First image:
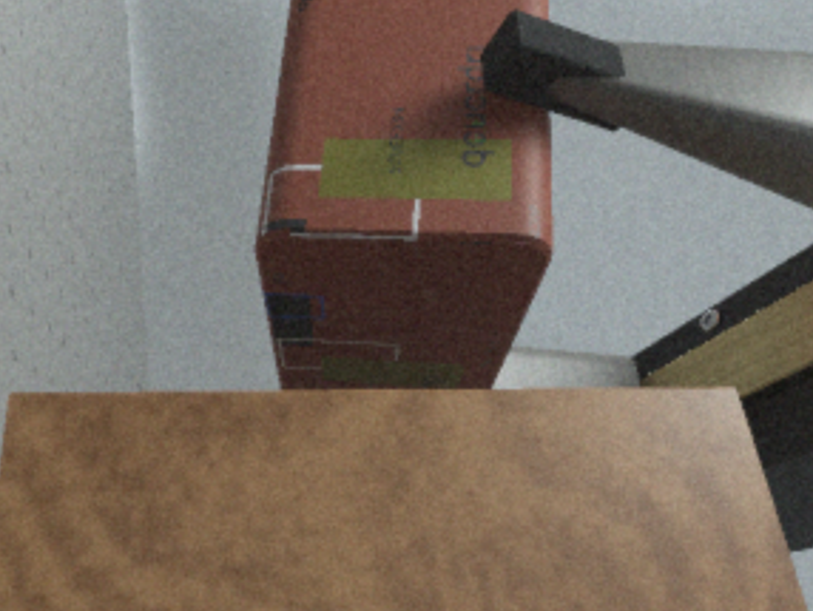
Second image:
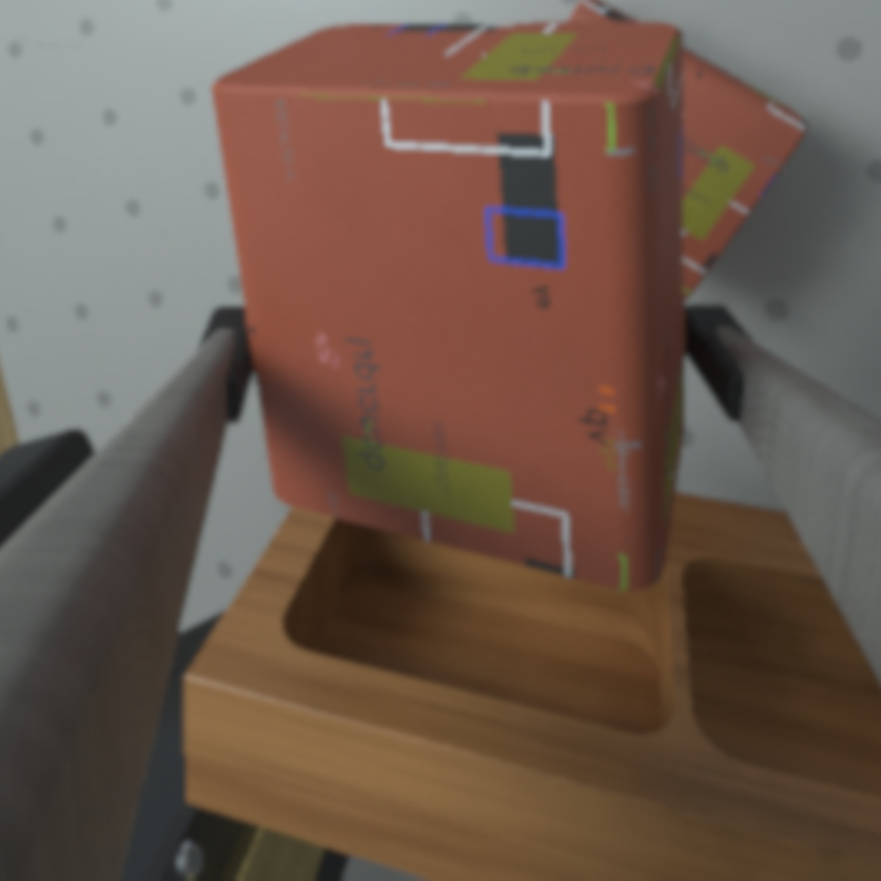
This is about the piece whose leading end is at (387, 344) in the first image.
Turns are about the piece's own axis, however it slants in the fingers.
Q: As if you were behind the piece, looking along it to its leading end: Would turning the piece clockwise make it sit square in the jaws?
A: no
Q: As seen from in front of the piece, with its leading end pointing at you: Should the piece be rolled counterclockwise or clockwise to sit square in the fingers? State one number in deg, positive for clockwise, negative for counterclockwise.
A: 24
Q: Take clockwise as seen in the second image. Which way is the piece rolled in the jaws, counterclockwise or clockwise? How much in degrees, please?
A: clockwise, 24°
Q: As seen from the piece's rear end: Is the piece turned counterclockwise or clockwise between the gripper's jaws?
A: clockwise
